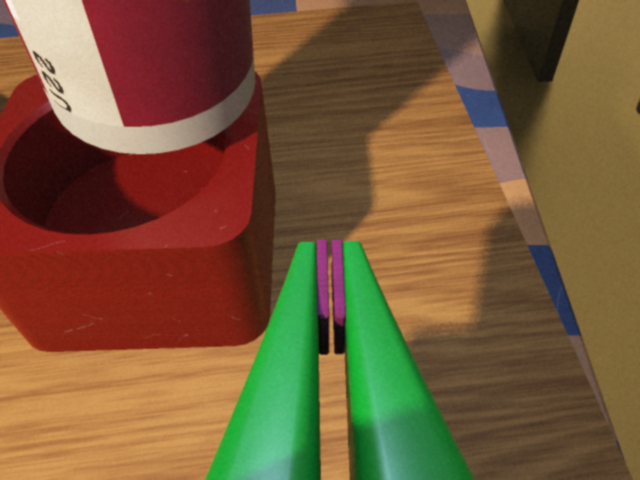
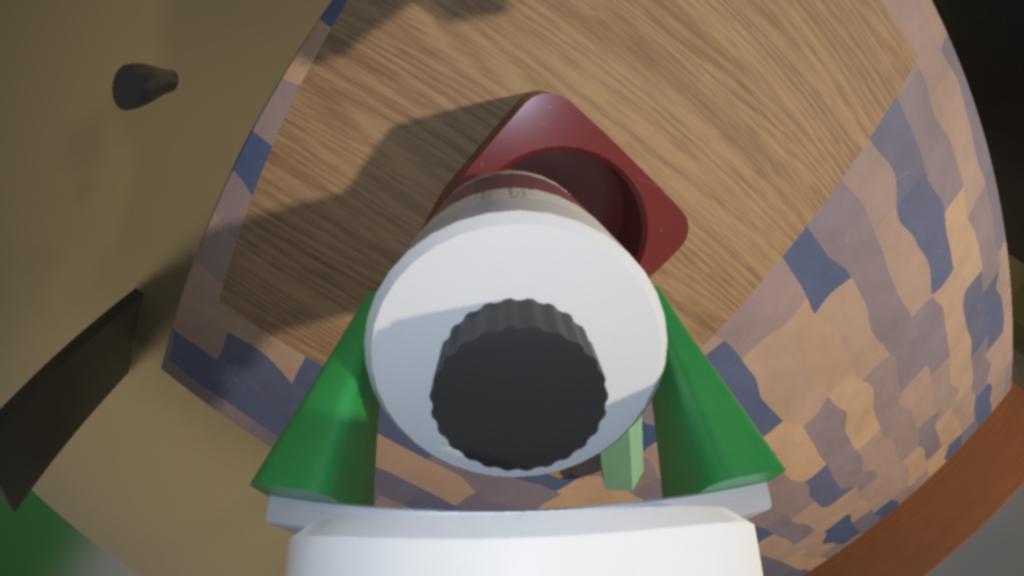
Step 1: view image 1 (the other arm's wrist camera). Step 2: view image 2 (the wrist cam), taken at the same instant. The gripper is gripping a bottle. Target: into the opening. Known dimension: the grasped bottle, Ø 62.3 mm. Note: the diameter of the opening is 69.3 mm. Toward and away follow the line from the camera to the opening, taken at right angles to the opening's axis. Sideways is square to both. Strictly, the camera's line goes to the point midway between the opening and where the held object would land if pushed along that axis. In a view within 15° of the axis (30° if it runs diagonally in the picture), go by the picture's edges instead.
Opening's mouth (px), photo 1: (115, 145)
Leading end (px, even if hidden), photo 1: (156, 84)
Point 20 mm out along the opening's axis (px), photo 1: (94, 93)
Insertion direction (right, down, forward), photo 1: [0.02, 0.63, 0.78]
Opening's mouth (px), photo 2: (559, 237)
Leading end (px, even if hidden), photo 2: (510, 253)
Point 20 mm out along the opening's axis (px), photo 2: (566, 257)
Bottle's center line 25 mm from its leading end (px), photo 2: (511, 275)
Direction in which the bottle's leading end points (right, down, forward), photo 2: [-0.02, -0.35, 0.94]
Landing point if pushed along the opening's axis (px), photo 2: (509, 242)
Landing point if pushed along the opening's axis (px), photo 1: (165, 115)
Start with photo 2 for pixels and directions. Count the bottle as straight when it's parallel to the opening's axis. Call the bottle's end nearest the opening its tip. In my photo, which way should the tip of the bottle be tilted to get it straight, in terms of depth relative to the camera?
Toward the camera
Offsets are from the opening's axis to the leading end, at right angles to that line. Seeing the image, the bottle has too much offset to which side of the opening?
The left
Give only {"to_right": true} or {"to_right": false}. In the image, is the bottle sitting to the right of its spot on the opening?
{"to_right": false}
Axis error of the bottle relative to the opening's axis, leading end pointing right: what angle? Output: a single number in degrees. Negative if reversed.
-1
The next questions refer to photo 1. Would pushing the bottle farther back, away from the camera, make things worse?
Yes
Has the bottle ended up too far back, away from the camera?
Yes
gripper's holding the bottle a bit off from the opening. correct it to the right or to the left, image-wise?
to the left
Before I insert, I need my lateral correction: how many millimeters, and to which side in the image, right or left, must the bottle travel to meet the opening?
18 mm, left
